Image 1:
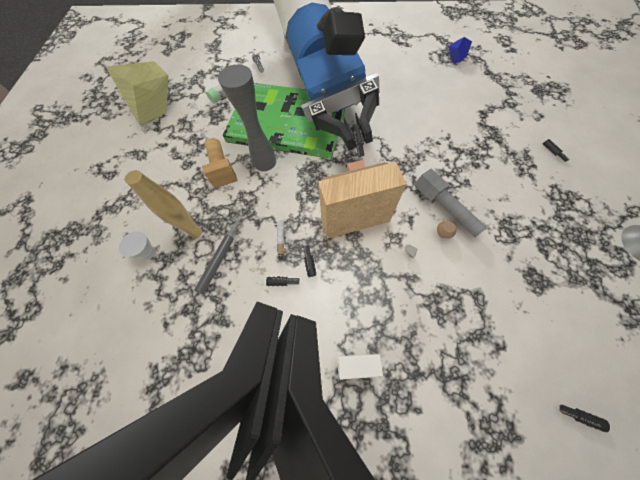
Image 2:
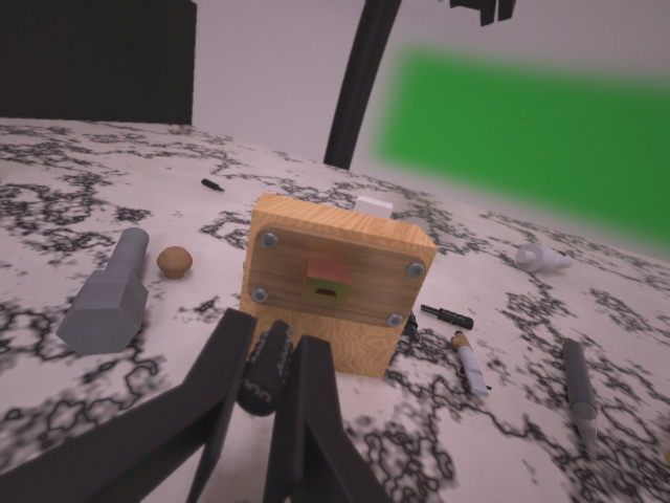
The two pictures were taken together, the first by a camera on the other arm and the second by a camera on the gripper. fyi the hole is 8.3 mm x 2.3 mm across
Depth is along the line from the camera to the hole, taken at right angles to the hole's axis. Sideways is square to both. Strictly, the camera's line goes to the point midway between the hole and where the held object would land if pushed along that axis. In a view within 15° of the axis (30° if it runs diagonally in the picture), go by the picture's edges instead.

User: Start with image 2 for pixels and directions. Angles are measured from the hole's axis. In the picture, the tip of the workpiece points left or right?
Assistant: right
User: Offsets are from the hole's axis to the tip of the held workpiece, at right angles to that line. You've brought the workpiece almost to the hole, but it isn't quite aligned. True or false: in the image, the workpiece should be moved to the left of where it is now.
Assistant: False
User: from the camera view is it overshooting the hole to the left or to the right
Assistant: to the left
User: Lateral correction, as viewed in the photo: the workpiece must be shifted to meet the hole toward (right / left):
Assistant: Right
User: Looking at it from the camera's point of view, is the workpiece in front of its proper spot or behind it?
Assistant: behind
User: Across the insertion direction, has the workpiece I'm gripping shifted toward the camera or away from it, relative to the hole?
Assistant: It has shifted away from the camera.
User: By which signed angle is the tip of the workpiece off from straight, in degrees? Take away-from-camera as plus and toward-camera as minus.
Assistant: +15°
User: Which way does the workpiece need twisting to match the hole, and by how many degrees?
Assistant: Counterclockwise, 22°
